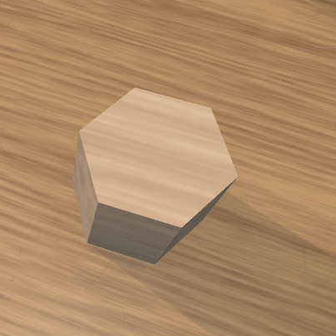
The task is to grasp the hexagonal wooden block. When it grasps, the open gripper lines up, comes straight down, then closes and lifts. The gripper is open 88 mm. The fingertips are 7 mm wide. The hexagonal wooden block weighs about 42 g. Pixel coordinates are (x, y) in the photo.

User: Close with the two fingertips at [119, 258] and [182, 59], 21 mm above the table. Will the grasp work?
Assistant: Yes.
